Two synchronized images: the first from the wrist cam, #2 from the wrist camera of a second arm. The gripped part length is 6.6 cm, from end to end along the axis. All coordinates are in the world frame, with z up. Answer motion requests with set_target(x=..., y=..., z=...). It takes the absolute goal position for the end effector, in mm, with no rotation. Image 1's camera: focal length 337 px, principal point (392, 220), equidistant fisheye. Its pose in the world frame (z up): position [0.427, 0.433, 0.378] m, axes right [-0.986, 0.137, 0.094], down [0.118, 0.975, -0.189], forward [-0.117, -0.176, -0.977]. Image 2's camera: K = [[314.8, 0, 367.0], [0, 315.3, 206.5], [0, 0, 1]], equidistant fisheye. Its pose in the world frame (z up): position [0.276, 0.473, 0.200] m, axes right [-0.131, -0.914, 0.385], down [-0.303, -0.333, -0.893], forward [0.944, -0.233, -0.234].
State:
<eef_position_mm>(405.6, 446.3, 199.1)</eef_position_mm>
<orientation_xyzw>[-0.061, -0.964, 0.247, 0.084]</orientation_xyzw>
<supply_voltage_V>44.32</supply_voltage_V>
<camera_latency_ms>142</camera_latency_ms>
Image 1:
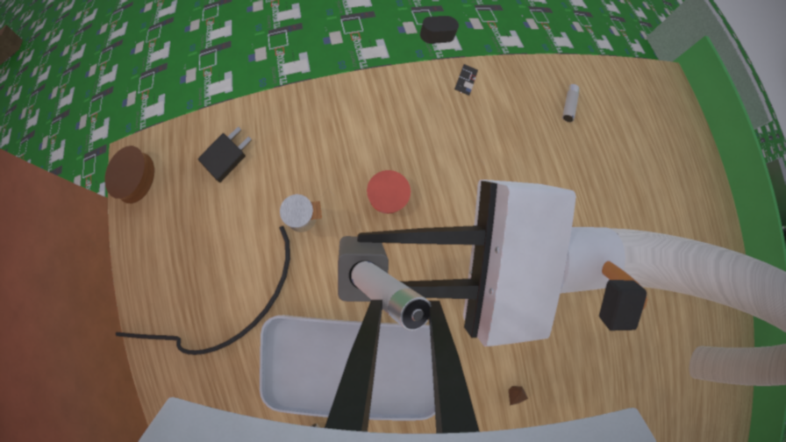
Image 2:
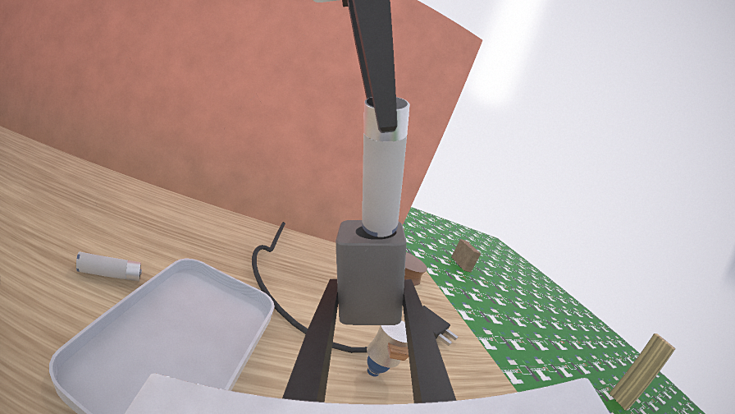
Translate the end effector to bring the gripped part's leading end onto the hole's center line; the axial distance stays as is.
set_target(x=405.5, y=448.1, z=198.4)
